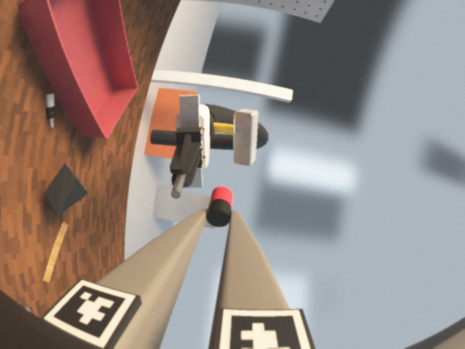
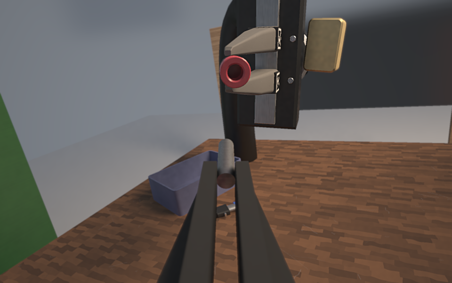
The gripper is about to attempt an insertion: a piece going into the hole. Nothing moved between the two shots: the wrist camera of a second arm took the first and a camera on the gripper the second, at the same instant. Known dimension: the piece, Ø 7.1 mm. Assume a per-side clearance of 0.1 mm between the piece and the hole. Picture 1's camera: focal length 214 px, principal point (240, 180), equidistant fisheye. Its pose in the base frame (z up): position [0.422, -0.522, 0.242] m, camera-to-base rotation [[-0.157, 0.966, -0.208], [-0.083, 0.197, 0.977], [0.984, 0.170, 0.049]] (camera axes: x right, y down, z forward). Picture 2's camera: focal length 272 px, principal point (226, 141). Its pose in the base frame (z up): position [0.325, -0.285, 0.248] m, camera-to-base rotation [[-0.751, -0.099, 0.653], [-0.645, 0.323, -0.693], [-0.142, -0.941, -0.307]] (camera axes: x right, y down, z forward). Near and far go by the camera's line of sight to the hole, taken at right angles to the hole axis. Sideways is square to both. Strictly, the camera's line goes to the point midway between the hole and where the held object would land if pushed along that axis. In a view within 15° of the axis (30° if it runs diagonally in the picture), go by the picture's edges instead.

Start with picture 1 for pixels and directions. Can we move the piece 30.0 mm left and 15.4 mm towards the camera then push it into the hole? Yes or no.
No. That move goes the wrong way. Swing the piece's rear end 6° right and 4° towards the camera, pivoting on its tip. Move the piece 30.0 mm right and 15.4 mm towards the camera. Then push it straight in.
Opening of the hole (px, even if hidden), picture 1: (222, 195)
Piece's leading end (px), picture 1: (175, 194)
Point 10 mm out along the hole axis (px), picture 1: (223, 186)
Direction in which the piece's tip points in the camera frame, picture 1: [0.09, 0.48, -0.87]
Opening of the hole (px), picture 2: (235, 72)
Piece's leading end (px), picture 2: (225, 145)
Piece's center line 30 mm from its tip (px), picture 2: (225, 181)
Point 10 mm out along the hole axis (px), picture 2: (237, 74)
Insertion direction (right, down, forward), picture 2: [-0.04, -0.32, 0.95]
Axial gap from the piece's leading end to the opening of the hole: 3.8 mm
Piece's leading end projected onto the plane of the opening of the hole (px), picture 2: (225, 142)
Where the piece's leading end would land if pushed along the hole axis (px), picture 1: (174, 197)

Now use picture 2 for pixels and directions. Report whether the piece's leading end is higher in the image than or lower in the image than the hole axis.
Lower
